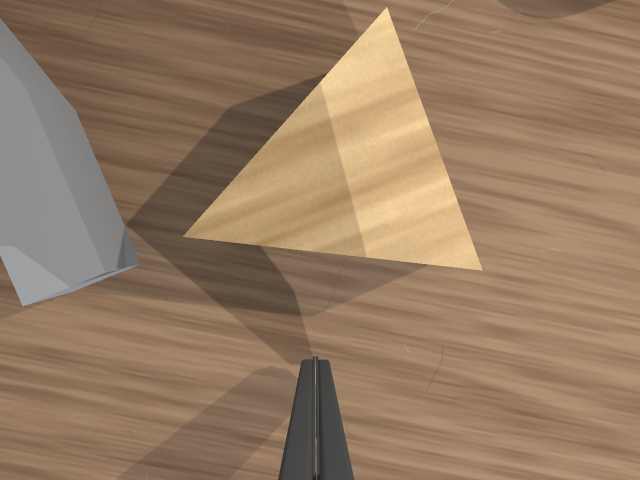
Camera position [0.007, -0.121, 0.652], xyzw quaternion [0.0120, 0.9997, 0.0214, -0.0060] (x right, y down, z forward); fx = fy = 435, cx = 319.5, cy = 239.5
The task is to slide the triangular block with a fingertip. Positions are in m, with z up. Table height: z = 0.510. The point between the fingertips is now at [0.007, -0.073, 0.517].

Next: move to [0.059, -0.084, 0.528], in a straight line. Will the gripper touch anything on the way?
No
